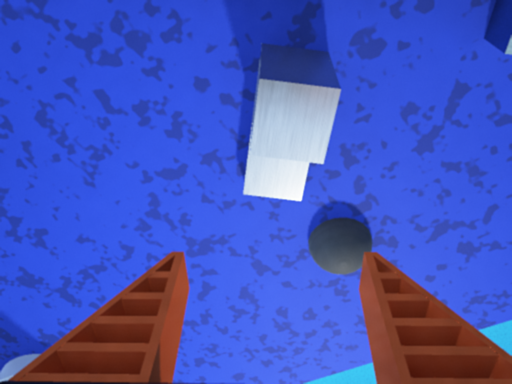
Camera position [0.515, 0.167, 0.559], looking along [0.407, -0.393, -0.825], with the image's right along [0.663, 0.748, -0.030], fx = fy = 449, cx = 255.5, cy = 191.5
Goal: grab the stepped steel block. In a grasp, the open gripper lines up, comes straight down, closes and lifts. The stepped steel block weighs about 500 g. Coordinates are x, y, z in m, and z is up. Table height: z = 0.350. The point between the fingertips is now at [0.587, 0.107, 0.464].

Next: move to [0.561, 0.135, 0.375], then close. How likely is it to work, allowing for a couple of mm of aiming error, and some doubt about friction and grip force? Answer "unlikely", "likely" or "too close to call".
too close to call

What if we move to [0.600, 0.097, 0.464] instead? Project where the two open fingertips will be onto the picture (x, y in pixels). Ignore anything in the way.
[194, 309] and [357, 310]

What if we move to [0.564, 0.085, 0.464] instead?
[80, 263] and [254, 263]

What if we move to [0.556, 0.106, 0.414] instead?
[143, 125] and [286, 124]

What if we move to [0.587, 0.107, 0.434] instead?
[200, 209] and [347, 209]

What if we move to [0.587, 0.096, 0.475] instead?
[152, 316] and [333, 318]

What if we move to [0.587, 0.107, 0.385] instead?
[215, 143] and [331, 142]

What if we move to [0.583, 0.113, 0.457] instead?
[195, 237] and [366, 237]

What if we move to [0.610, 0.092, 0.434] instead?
[216, 268] and [350, 268]
